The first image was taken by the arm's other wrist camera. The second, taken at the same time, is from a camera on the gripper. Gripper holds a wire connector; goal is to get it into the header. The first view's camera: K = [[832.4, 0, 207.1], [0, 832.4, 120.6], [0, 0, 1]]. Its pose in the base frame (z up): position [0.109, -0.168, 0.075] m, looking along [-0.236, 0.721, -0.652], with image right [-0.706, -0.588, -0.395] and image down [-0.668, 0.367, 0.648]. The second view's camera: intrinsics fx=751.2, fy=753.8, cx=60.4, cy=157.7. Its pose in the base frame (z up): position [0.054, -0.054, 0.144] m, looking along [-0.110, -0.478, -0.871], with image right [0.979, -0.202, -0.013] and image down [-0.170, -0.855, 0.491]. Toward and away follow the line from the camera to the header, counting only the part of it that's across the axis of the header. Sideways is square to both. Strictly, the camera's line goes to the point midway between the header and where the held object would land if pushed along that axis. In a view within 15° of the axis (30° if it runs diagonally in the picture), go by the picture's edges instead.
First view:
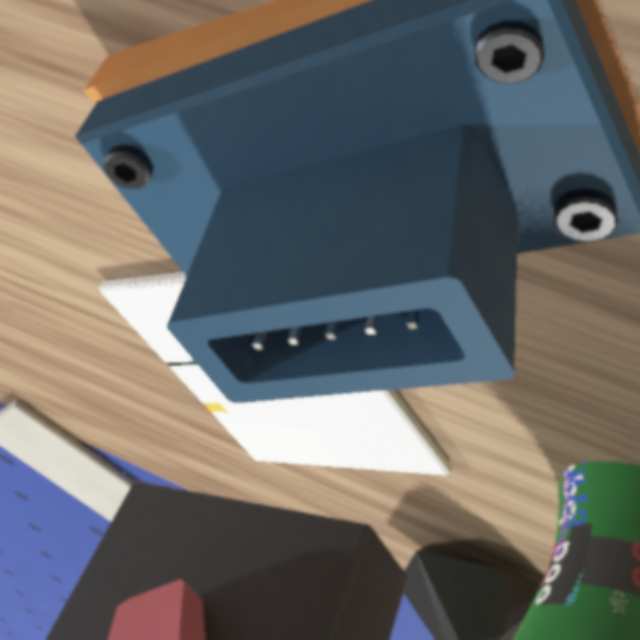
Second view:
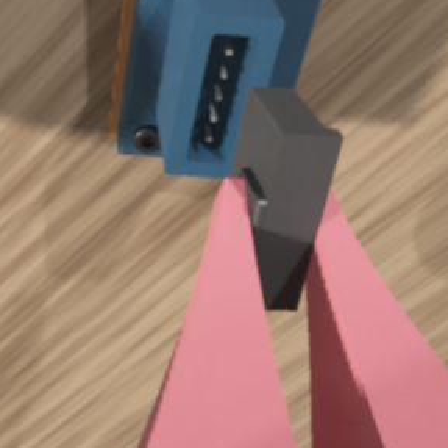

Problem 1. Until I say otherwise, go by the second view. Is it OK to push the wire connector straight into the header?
Not yet. Swing the wire connector's tail end 6° left and 8° away from the camera, pivoting on its leading end. Move the wire connector 2.5 mm left. Then slide it straight in.

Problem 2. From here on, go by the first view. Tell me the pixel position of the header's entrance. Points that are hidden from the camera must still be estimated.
(327, 349)

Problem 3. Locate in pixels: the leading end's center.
(258, 522)

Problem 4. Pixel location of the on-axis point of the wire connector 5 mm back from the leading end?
(231, 584)

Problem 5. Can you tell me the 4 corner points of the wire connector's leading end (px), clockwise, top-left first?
(131, 477), (372, 522), (412, 577), (171, 522)

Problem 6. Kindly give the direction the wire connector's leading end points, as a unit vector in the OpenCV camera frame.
[0.44, -0.62, 0.65]

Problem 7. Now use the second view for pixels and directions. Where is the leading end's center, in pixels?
(255, 165)

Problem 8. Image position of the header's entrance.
(220, 103)

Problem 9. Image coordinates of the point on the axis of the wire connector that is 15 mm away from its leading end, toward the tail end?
(287, 222)

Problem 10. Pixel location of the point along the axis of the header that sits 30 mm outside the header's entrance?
(253, 228)

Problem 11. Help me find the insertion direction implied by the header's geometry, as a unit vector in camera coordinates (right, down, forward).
[0.02, -0.60, 0.80]

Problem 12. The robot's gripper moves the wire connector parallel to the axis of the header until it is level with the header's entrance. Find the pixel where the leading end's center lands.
(234, 96)

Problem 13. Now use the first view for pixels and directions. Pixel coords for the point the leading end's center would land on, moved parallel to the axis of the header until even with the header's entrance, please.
(304, 337)

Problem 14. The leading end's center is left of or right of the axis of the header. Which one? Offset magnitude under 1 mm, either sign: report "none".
Left

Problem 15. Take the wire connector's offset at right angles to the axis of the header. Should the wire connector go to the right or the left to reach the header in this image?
The right

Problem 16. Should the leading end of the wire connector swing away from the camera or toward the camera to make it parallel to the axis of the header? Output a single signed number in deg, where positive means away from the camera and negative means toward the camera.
4

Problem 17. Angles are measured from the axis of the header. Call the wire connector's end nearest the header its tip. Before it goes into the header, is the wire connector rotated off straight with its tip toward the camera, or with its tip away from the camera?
It's rotated with its tip toward the camera.
